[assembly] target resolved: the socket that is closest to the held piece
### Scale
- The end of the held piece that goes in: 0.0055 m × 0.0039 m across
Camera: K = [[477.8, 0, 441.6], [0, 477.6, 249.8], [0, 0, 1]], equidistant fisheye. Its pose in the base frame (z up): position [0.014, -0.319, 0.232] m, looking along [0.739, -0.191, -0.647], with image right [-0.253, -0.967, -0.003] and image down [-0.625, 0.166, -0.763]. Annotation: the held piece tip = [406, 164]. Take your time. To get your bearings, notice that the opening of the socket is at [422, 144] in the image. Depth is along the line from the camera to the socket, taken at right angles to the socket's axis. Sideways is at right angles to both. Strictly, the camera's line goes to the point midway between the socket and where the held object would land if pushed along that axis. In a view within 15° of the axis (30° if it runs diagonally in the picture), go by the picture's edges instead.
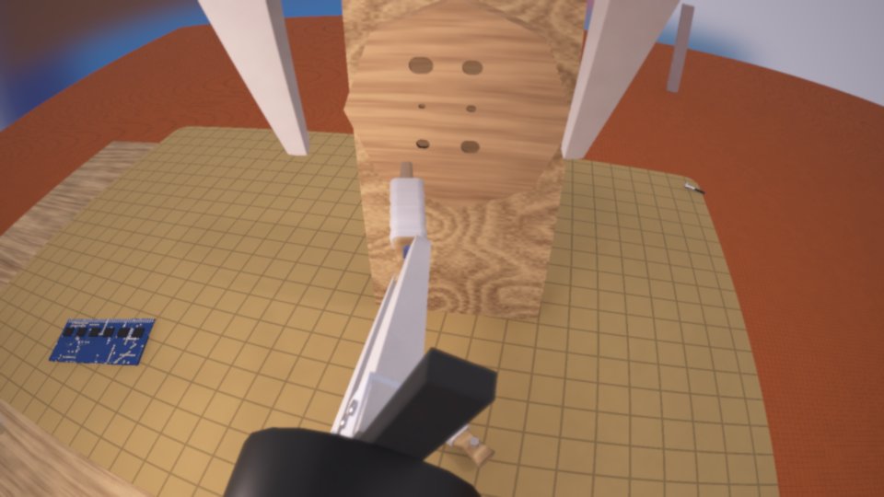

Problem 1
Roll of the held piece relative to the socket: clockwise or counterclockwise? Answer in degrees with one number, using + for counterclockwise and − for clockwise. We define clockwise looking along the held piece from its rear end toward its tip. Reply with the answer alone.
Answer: -6
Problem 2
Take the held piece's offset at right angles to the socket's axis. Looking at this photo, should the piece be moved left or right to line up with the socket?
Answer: It should be moved right.
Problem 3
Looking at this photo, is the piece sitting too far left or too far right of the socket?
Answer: It's sitting too far left.
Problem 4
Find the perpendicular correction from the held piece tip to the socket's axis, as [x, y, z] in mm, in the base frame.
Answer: [-1.8, -4.4, 2.3]
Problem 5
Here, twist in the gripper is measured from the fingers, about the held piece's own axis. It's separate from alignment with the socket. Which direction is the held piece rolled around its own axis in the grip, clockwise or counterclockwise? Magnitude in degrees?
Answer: Counterclockwise, 20°
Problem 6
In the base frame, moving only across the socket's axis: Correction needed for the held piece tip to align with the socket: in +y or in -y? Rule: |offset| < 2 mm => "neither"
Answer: -y
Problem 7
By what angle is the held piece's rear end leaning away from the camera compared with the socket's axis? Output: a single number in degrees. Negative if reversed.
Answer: 8
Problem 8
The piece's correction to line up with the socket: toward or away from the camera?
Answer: Toward
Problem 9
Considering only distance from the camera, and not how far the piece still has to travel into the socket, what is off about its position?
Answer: It is too far from the camera
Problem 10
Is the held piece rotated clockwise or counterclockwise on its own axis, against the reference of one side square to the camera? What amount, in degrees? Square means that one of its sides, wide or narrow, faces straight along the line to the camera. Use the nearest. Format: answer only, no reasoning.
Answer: Clockwise, 4°
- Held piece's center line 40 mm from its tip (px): [408, 235]
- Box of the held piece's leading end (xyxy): [400, 161, 412, 167]
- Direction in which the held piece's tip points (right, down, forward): [-0.07, -0.80, 0.59]
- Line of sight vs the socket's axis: 29°
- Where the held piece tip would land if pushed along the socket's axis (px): [412, 147]
